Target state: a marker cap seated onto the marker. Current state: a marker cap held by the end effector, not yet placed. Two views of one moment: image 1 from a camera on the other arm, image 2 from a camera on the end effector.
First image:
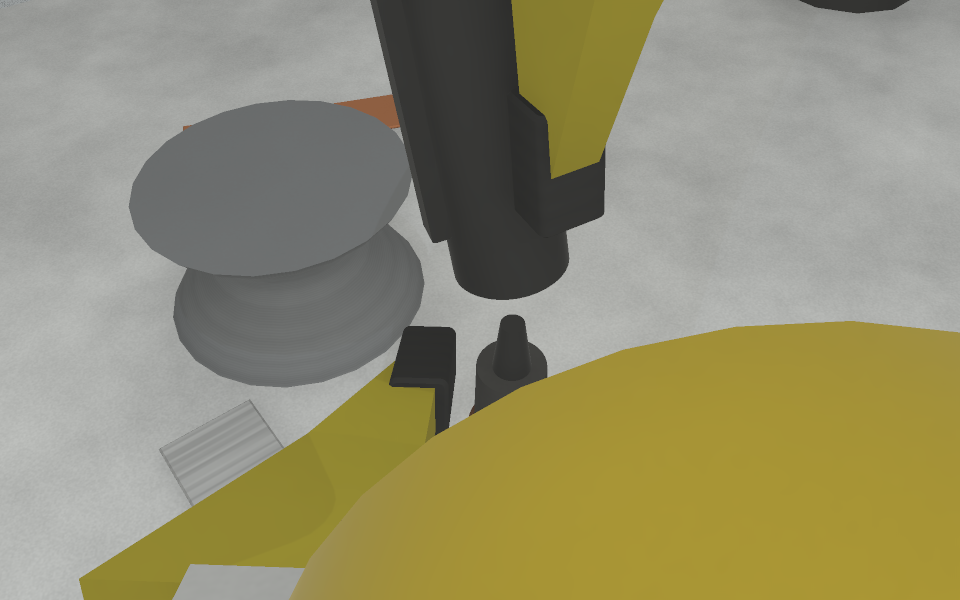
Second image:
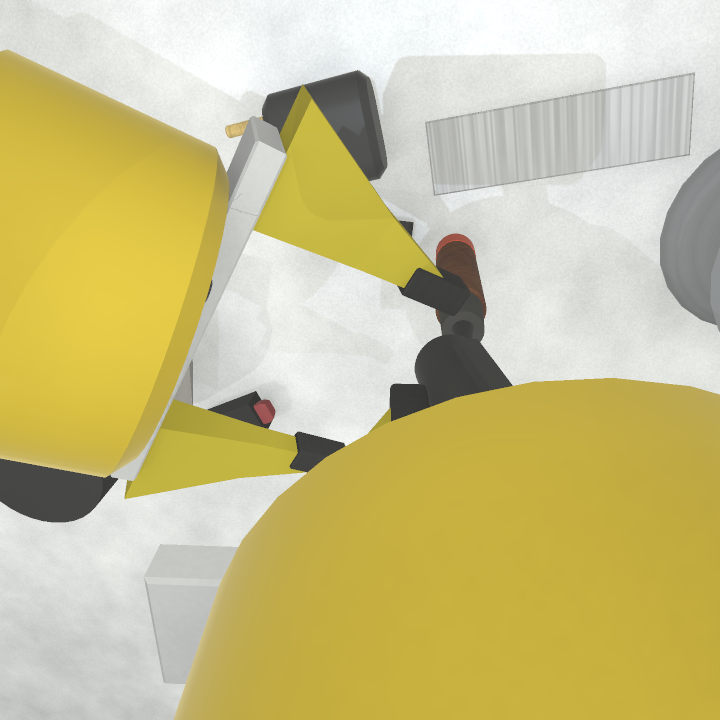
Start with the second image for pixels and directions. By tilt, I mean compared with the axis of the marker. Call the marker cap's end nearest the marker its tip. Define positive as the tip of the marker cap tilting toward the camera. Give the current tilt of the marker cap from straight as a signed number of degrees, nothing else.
-2
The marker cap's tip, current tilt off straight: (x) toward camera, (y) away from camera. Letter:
y
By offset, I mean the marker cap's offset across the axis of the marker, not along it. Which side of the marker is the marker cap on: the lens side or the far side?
the lens side
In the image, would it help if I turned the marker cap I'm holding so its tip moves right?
Yes
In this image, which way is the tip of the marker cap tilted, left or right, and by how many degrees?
Left, 11 degrees
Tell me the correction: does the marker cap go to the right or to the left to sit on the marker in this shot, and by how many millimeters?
To the right, 4 millimeters
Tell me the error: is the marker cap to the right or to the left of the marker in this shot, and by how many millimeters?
To the left, 4 millimeters
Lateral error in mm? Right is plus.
-4 mm
